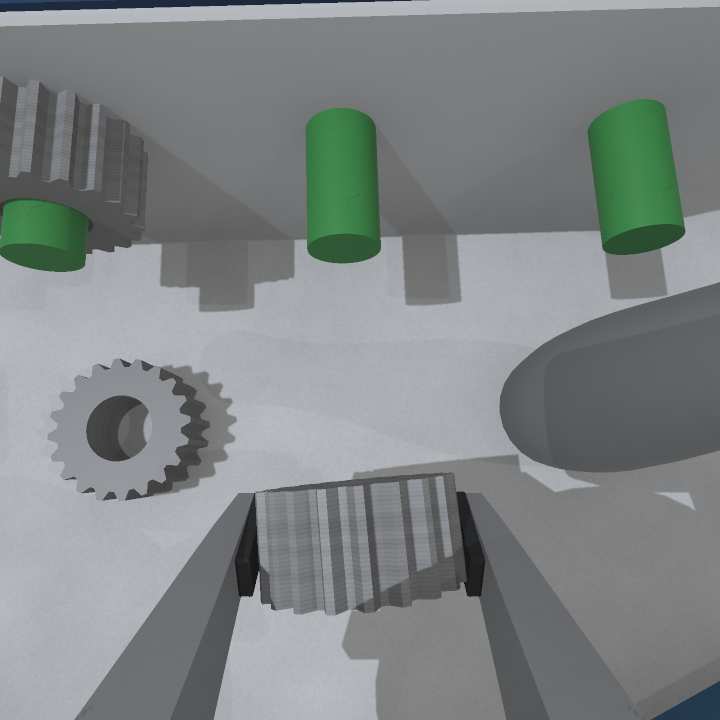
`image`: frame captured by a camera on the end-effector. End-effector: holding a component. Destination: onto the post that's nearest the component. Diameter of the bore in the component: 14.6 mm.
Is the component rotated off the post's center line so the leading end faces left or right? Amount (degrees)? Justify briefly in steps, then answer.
Leading end at [354, 482]
10 mm back along its center line: [360, 547]
If it were straight, that would be at [356, 547]
The difference has a component of 4.0 px right
At about 6.37 px/mm, that's 4.0 / 6.37 = 0.6 mm
Its back end leans asin(0.6 / 10) = 3° that way, so its leading end points left
Final answer: 3° left
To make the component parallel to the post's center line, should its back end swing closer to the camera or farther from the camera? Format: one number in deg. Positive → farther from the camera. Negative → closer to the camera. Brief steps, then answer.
If it were straight, the component would be seen about 92° from end-on
It's seen about 92° from end-on
Its back end leans 92 - 92 = 0°
Final answer: 0
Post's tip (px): [344, 249]
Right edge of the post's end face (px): [380, 248]
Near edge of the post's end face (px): [343, 233]
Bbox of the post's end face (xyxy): [307, 233, 380, 263]
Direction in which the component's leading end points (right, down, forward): [-0.09, -0.98, 0.19]
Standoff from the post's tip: 39.6 mm
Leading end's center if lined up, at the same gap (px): [350, 482]
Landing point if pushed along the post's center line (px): [347, 250]
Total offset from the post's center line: 0.8 mm
